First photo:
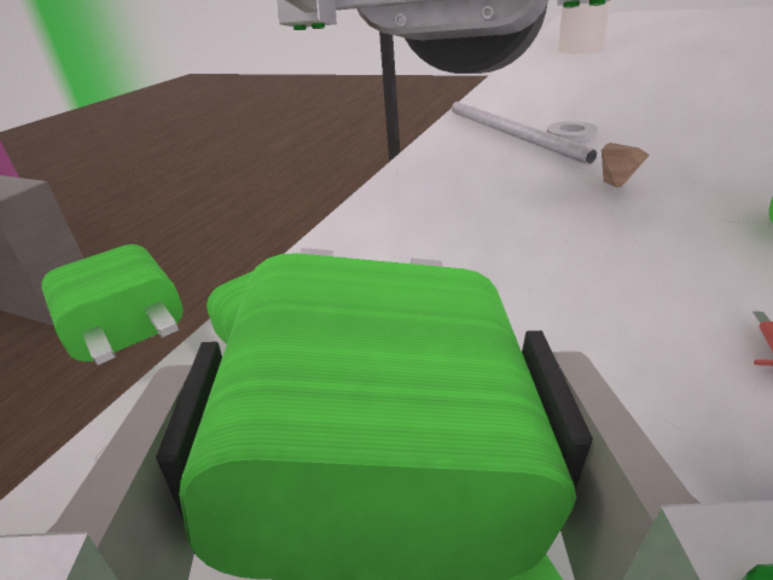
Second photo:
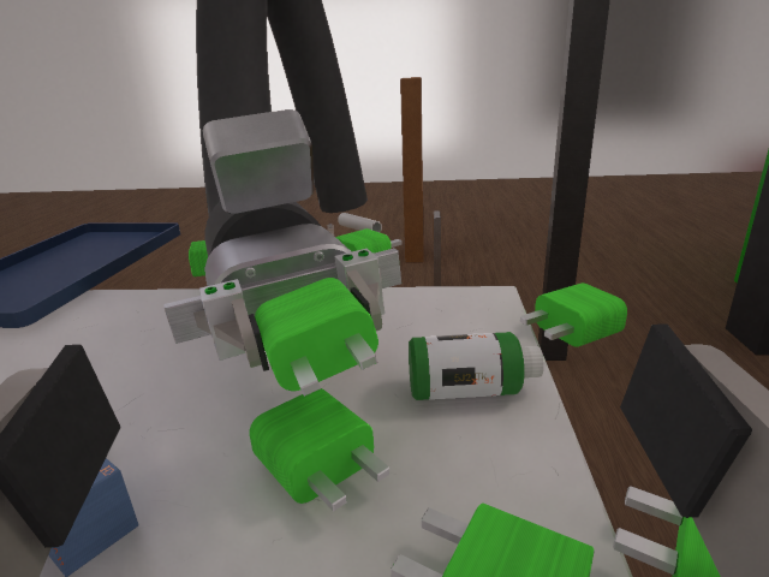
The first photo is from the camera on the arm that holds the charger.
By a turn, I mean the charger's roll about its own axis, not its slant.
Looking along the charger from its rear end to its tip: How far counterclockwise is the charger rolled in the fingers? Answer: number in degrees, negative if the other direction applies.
-8
